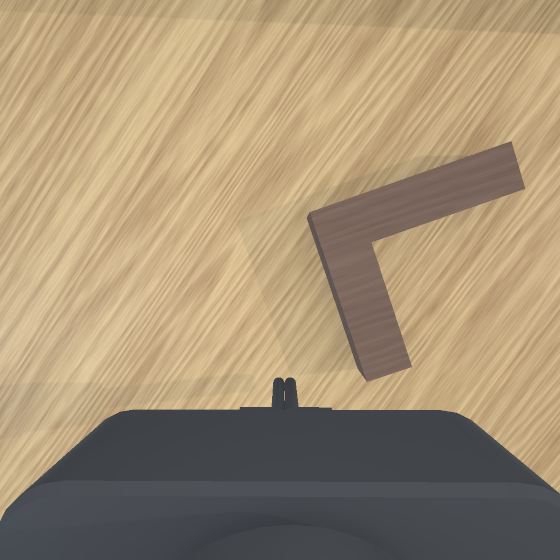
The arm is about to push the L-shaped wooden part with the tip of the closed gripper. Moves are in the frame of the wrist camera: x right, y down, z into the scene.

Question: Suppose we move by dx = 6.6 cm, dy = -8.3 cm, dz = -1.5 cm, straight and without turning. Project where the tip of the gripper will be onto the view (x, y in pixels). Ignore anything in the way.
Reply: (426, 219)

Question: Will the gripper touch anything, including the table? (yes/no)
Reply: yes

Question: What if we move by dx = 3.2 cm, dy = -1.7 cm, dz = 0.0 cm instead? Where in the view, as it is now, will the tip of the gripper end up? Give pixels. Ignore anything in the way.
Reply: (346, 352)

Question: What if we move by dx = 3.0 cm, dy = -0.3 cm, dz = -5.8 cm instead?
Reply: (382, 444)

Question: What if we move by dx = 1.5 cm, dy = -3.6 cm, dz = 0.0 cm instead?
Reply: (314, 315)
